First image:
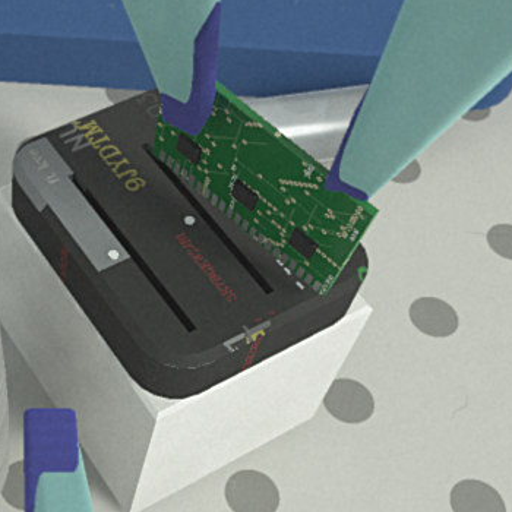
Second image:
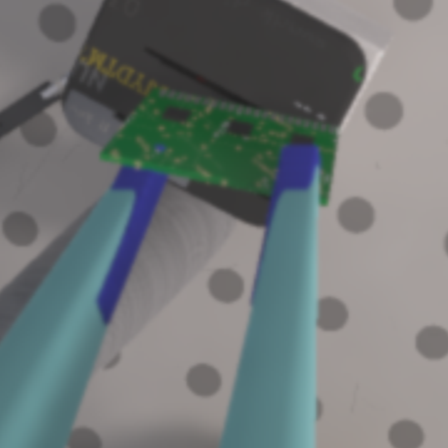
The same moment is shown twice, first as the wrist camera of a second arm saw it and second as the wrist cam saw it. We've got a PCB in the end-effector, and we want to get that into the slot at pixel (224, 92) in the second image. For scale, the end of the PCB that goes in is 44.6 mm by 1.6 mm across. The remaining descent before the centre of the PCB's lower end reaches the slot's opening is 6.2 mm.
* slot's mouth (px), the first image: (204, 214)
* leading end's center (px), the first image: (237, 220)
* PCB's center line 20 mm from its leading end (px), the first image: (255, 169)
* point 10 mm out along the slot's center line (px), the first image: (213, 182)
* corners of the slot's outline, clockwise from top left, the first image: (140, 145), (148, 142), (274, 290), (266, 294)
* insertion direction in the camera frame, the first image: [-0.02, 0.56, 0.83]
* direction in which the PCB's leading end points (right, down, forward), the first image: [0.04, 0.37, 0.93]
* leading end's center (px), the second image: (248, 110)
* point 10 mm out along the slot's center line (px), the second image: (211, 100)
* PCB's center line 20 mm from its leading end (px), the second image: (230, 148)
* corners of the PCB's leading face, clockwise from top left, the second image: (156, 86), (339, 126), (337, 132), (155, 93)
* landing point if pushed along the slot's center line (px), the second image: (254, 104)
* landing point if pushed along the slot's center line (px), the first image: (230, 239)

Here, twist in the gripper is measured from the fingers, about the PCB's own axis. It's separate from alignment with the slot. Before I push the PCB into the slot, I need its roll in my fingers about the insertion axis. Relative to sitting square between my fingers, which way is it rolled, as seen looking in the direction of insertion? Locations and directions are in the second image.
Clockwise

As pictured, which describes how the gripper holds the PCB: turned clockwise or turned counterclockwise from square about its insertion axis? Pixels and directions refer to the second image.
It's held turned clockwise from square.

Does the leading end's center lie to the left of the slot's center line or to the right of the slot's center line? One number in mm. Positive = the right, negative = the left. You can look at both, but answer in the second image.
7.5

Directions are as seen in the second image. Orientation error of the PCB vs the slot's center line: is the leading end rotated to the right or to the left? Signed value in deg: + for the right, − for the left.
-4

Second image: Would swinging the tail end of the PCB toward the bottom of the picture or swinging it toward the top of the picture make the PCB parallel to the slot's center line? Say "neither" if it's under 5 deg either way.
up

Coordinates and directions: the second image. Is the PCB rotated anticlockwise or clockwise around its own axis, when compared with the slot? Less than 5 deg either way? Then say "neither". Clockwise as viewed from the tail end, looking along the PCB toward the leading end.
anticlockwise

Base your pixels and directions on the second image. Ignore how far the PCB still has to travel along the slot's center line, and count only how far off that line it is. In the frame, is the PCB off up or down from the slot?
down

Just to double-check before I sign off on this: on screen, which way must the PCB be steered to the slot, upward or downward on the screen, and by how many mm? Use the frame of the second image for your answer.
Upward, 3.0 mm
